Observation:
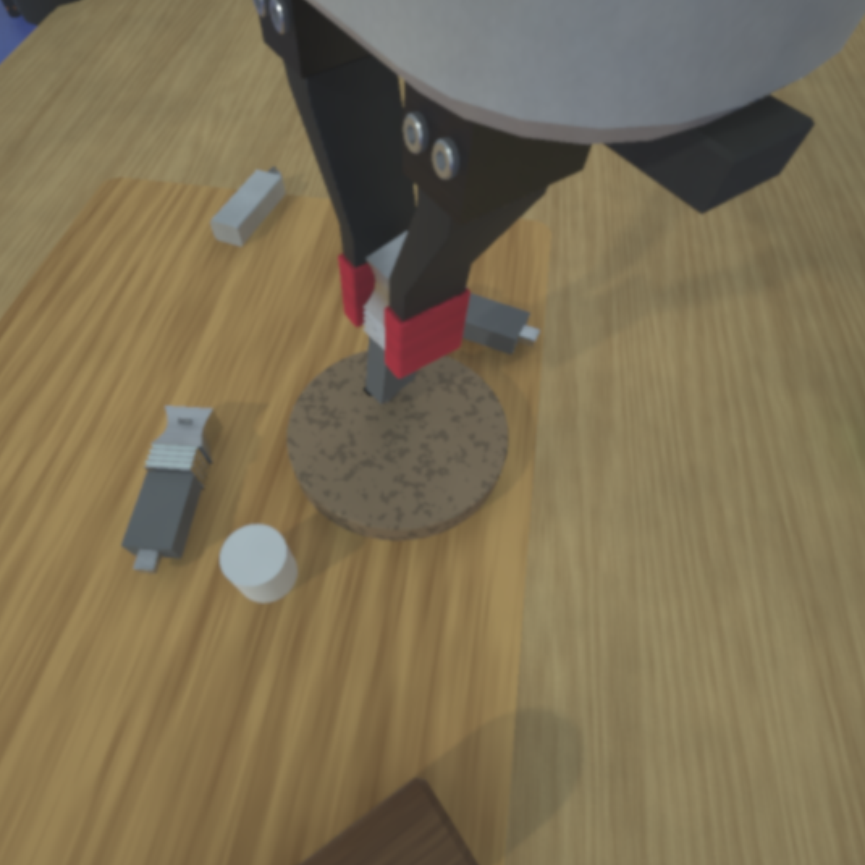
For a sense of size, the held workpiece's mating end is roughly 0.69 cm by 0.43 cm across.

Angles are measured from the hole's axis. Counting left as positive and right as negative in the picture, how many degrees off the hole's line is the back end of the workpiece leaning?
-4.9°
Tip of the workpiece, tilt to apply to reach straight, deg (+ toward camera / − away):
7.3°
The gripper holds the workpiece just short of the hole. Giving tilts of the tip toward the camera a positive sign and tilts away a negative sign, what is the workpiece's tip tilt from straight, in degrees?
-7.3°
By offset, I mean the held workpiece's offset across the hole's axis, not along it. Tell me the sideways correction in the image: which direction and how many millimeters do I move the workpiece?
Left, 6.1 mm
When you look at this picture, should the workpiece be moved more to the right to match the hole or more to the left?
left
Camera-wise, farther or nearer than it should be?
Nearer
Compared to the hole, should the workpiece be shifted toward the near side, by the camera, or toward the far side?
Toward the far side, 4.2 mm.
